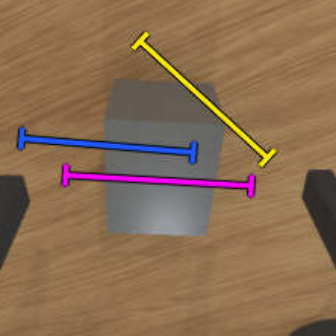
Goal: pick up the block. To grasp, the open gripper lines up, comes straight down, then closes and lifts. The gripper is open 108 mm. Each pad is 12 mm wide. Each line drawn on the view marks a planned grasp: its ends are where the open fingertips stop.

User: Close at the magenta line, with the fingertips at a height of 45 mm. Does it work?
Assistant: Yes
